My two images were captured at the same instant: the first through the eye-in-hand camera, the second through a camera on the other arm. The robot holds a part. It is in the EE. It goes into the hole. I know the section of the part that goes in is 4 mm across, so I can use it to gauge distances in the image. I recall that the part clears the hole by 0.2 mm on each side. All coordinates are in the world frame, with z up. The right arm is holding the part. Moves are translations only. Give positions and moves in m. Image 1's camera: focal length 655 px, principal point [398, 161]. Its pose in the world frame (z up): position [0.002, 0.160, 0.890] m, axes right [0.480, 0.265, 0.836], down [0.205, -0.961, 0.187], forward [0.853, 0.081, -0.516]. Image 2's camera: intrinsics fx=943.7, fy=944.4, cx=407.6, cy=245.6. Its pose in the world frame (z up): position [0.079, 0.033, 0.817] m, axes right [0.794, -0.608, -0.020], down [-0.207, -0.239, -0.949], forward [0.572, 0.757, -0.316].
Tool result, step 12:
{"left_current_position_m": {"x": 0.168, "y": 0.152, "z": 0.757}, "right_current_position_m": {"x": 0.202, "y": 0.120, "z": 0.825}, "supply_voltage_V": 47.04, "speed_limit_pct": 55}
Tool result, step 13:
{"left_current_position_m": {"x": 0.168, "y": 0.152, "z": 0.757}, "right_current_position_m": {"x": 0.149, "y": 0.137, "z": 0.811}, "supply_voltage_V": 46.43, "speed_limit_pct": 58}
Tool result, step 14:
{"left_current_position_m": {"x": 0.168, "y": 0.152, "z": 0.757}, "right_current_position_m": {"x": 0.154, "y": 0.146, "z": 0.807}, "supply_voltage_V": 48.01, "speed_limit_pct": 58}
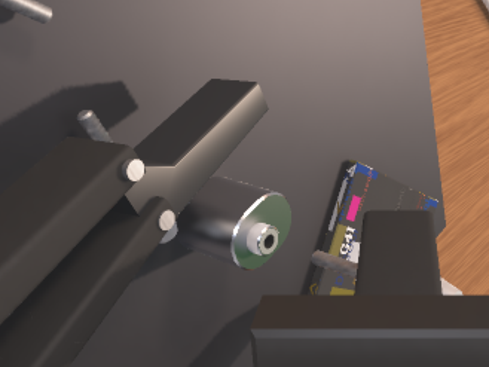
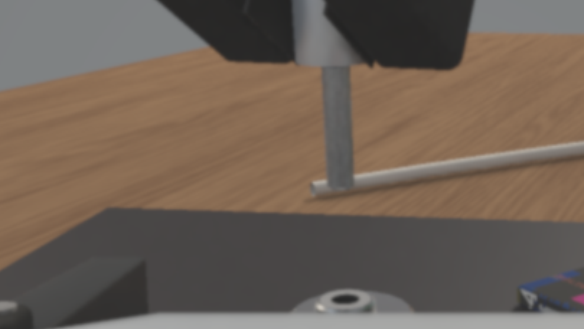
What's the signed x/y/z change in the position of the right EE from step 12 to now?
{"x": -0.048, "y": 0.026, "z": -0.018}
